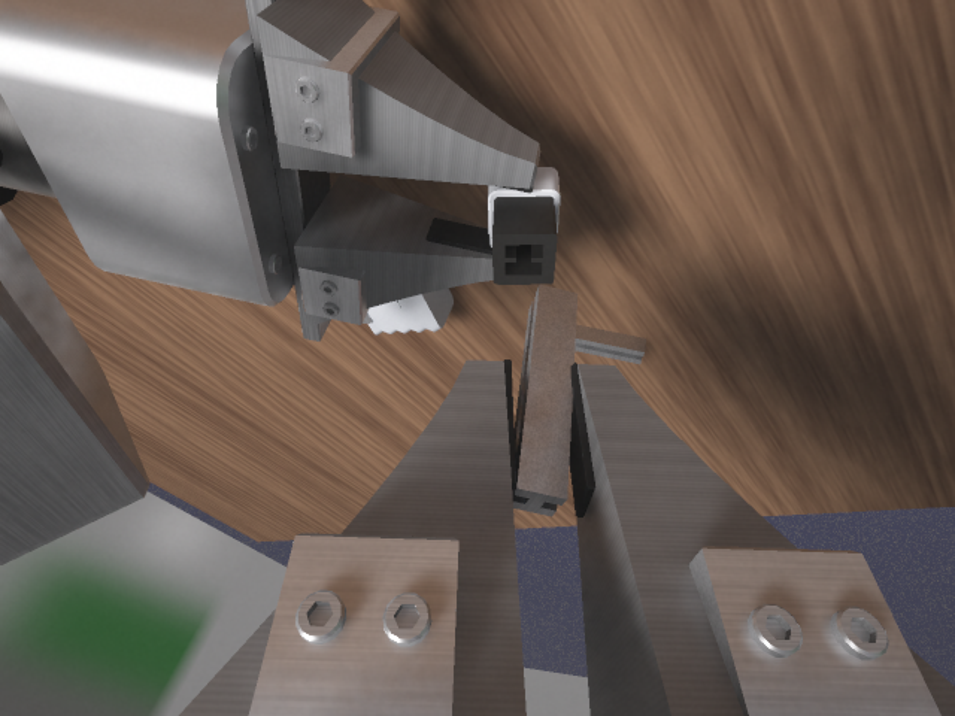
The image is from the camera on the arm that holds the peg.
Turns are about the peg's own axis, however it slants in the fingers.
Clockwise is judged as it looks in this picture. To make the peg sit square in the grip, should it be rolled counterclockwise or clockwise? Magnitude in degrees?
9° counterclockwise
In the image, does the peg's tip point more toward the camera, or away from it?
Away
